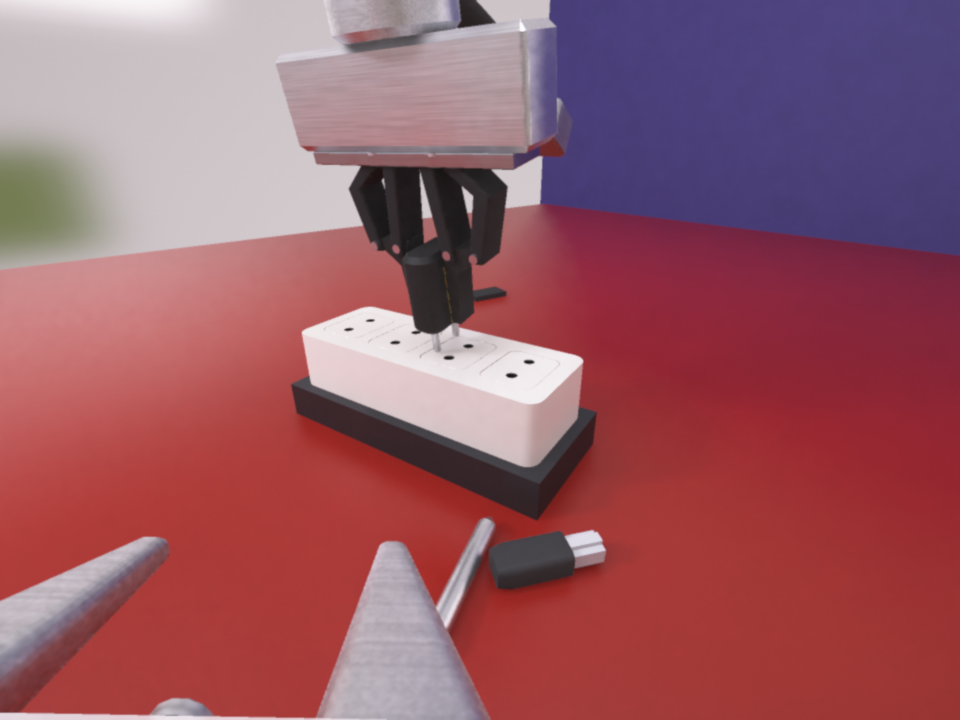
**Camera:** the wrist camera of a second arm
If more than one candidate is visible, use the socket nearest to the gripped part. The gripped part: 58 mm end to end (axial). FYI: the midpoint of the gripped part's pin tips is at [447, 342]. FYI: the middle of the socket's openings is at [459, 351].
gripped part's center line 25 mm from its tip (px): [441, 303]
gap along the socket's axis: 3 mm
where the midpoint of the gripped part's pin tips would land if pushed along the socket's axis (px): [447, 347]

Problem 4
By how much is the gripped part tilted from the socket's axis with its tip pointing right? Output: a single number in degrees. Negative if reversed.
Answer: 5.0

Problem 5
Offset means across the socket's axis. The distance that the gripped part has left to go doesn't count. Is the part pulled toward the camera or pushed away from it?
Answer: pushed

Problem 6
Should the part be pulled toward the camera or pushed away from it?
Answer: pulled

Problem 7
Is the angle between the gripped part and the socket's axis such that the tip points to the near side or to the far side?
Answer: far side
